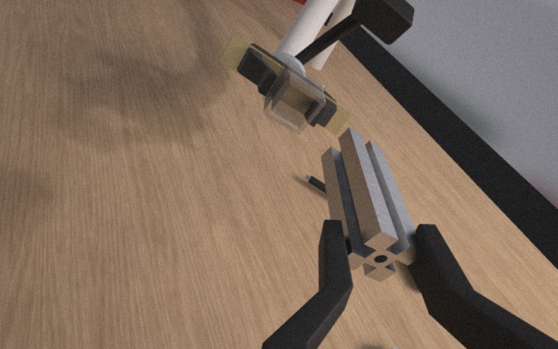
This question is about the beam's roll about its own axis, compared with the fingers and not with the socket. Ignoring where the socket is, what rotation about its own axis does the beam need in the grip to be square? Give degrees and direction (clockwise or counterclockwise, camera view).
30.9° counterclockwise
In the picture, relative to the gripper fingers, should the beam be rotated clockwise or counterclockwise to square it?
It should be rotated counterclockwise.
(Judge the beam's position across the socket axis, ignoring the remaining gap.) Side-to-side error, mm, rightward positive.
26.6 mm
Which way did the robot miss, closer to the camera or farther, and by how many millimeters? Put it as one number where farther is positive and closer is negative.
-4.8 mm
